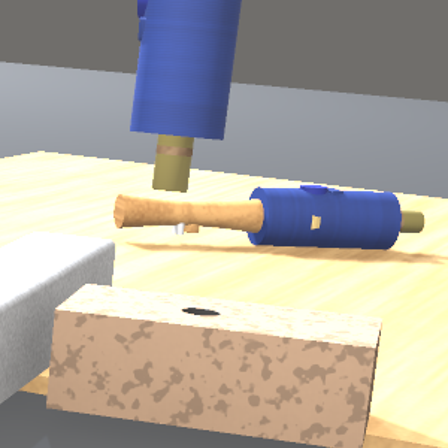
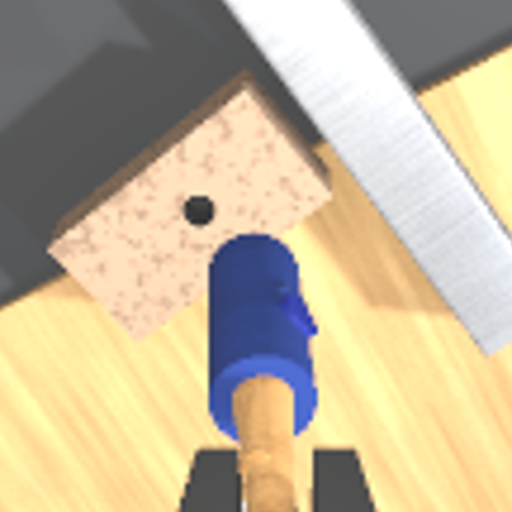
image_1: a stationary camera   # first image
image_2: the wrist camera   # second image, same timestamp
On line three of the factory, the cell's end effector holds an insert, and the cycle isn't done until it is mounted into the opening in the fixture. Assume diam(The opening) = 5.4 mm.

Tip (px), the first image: (169, 190)
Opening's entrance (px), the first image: (200, 311)
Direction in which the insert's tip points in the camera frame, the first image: [-0.10, 0.98, 0.16]
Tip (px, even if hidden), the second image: (251, 248)
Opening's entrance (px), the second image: (199, 211)
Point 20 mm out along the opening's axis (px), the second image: (191, 260)
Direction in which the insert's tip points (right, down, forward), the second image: [-0.05, -0.49, 0.87]
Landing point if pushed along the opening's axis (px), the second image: (252, 210)
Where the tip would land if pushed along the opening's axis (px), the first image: (157, 299)
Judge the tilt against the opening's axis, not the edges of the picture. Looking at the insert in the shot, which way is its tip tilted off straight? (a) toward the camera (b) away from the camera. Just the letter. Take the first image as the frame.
a
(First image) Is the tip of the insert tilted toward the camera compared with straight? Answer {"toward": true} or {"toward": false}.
{"toward": true}
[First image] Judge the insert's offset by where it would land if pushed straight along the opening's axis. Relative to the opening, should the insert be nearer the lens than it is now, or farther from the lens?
Nearer
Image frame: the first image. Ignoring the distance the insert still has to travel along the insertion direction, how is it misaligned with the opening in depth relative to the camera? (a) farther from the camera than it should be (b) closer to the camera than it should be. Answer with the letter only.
a
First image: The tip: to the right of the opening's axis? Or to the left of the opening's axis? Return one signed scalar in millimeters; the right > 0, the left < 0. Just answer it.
-6
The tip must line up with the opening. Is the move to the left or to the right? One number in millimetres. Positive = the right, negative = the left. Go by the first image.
6
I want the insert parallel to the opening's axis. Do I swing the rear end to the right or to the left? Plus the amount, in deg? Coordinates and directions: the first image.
1° left
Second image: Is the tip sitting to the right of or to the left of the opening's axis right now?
Right
